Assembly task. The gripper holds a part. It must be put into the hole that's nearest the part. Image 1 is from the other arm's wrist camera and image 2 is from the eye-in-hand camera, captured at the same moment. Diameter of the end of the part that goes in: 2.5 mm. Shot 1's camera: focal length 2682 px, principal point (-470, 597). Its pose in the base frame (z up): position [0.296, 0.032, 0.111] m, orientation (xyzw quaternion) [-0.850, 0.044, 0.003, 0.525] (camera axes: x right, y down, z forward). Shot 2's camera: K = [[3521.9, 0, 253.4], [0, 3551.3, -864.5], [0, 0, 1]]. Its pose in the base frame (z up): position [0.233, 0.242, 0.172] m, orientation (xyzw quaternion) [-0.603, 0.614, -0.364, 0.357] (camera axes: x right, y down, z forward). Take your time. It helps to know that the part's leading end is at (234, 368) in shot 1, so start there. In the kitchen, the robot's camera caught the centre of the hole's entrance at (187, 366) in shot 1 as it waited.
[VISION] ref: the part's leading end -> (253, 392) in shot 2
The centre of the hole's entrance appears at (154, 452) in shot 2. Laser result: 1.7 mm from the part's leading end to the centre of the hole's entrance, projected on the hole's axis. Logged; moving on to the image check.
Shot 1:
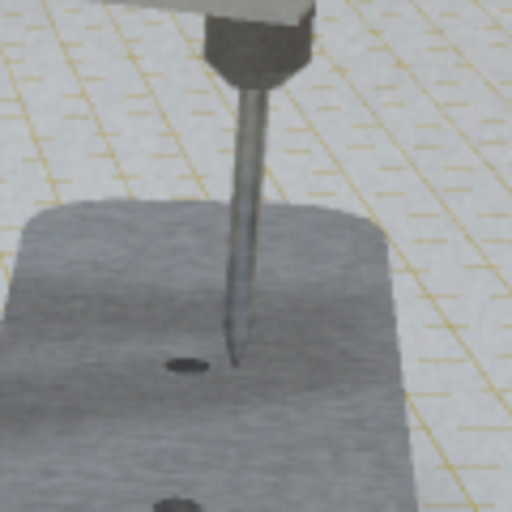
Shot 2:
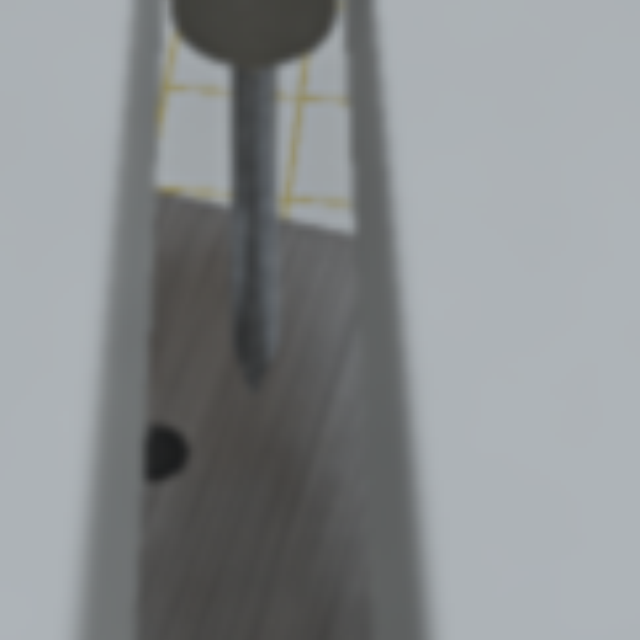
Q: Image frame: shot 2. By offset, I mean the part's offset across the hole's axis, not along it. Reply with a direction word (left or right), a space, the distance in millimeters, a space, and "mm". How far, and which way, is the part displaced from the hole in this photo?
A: right 5.3 mm

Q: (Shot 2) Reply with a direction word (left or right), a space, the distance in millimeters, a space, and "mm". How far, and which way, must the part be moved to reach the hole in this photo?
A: left 5.3 mm

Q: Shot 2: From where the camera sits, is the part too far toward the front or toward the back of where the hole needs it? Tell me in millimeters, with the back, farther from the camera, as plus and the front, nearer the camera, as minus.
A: +2.4 mm
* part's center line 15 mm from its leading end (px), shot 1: (246, 199)
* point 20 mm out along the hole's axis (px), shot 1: (201, 143)
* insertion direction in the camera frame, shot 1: [0.05, 0.89, 0.45]
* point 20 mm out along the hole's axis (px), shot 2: (148, 172)
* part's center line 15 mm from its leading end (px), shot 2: (253, 184)
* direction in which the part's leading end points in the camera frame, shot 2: [0.00, 0.88, 0.48]
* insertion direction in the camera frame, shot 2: [0.00, 0.88, 0.48]
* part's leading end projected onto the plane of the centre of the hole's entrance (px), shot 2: (253, 414)
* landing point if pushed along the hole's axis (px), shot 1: (233, 386)

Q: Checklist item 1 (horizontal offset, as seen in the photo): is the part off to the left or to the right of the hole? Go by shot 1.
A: Right

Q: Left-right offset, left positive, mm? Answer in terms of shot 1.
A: -4.0 mm
